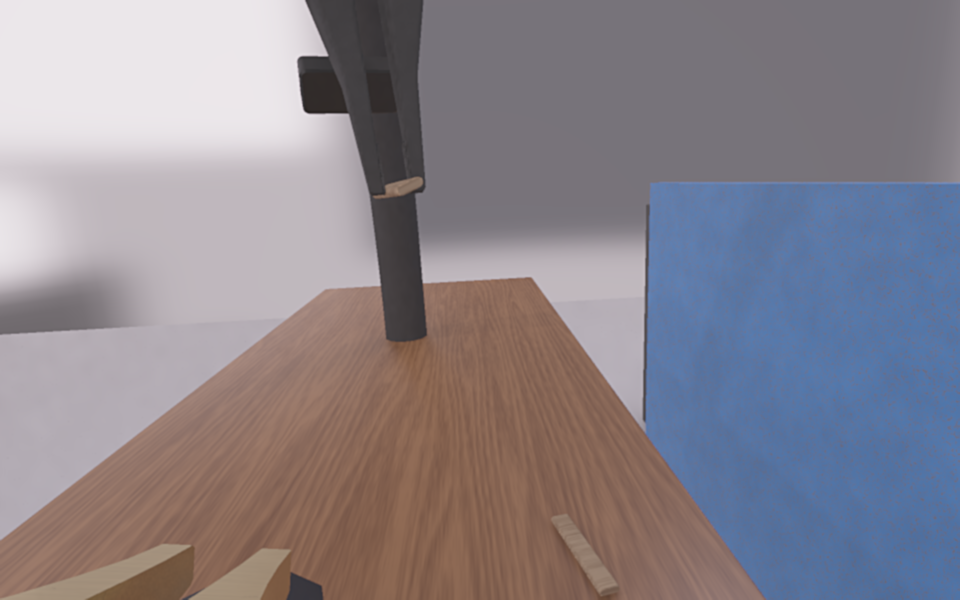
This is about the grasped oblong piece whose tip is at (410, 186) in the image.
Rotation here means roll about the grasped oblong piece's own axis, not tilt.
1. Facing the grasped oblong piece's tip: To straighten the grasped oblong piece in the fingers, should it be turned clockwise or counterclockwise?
clockwise
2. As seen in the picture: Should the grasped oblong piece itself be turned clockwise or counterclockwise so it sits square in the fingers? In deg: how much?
clockwise, 21°
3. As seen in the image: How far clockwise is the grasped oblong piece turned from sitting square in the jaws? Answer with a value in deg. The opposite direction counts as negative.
-21
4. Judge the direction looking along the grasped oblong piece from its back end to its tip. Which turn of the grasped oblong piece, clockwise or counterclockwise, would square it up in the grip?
counterclockwise
